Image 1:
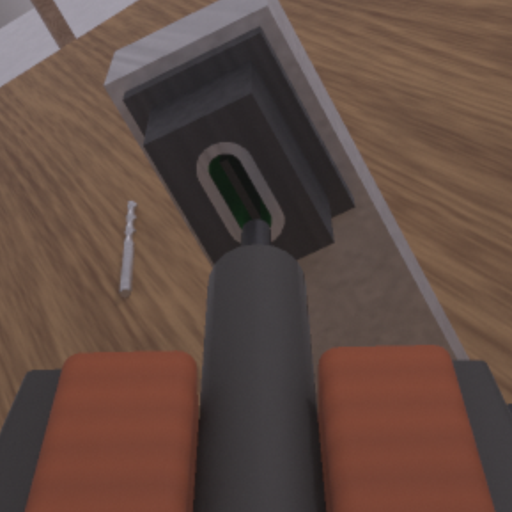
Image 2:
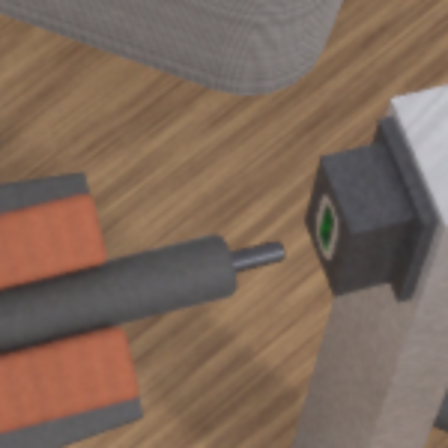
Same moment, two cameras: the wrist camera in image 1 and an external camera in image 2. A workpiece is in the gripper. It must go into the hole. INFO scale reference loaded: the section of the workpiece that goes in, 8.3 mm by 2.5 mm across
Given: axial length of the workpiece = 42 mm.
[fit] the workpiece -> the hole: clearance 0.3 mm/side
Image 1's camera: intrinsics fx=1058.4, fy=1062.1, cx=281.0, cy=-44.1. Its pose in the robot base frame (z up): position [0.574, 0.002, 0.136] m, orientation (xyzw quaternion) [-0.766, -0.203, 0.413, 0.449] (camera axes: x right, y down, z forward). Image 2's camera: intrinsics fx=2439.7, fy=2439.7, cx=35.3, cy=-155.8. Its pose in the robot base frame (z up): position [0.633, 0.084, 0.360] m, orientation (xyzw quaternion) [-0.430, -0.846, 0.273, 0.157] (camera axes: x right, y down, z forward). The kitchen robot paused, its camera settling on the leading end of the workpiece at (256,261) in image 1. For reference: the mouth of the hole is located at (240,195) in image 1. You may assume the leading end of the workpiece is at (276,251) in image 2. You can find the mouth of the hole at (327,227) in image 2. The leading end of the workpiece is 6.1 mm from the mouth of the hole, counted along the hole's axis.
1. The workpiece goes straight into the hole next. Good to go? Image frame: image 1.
No. Turn the workpiece 27° counterclockwise, as seen from its back end. Shift the workpiece 1.4 mm left and 3.0 mm to the near side. Then push it straight in.
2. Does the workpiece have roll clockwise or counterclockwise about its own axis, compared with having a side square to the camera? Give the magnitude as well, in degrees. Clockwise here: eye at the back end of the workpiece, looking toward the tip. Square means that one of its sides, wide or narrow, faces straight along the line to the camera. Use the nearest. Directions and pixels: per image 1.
0°
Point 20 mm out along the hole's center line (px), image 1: (238,331)
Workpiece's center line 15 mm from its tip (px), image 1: (257,377)
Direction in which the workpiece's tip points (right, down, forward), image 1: [-0.03, -0.27, 0.96]
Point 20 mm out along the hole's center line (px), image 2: (171,266)
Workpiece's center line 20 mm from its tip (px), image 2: (121,290)
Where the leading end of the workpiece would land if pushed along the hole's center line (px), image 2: (323,239)
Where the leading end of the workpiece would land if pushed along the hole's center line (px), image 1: (256,224)
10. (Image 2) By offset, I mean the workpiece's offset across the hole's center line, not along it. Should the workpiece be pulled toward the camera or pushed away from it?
pulled
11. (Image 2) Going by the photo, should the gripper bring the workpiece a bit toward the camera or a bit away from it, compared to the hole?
A bit toward the camera, 3.1 mm.
